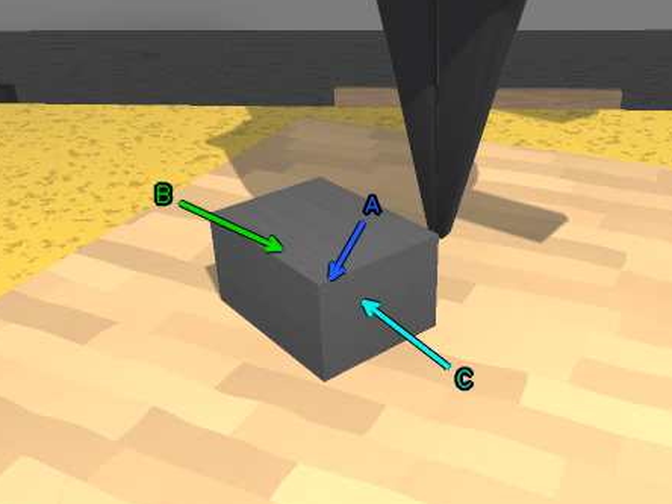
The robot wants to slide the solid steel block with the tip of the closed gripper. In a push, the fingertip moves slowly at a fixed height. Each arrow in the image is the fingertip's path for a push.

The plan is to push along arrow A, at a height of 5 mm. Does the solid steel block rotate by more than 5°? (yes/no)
yes
